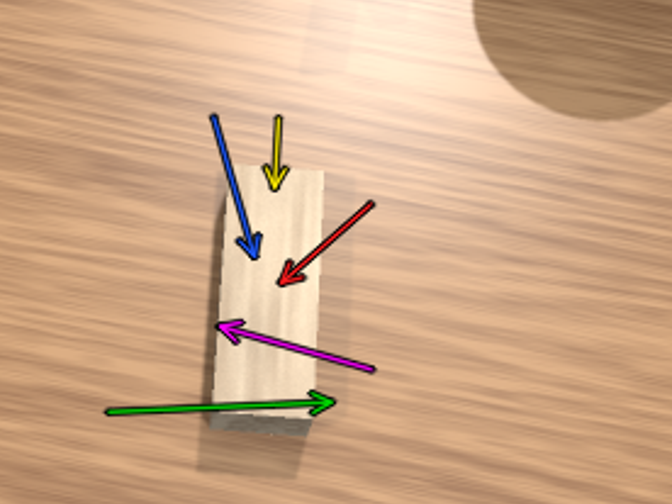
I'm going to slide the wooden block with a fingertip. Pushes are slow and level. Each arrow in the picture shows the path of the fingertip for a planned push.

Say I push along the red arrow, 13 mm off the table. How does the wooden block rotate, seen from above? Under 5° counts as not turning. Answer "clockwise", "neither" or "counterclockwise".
counterclockwise
